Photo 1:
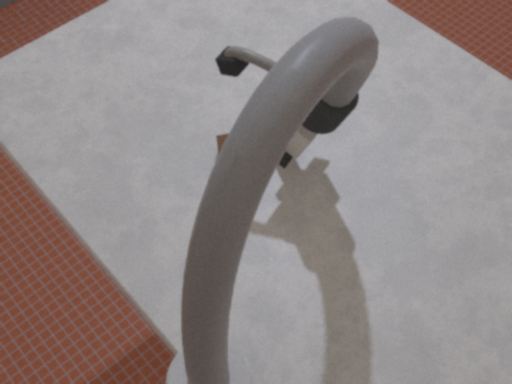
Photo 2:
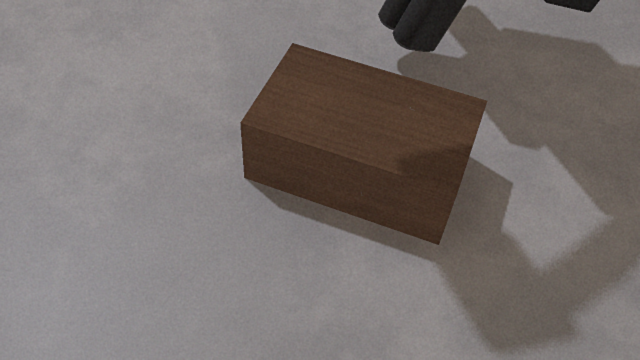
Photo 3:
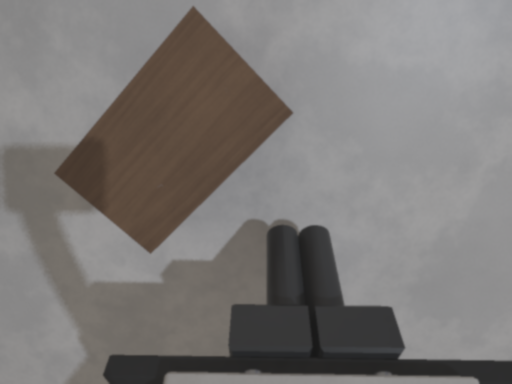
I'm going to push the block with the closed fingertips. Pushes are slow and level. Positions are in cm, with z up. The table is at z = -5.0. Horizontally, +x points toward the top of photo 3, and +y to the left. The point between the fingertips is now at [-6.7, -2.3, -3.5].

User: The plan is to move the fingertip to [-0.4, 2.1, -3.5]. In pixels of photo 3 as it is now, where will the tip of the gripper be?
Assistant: [185, 82]

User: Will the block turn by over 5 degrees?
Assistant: Yes

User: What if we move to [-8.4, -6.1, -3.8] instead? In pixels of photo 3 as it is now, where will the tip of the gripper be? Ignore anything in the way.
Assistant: [380, 272]

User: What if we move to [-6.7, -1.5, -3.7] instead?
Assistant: [277, 236]

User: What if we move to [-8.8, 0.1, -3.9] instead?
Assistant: [241, 277]
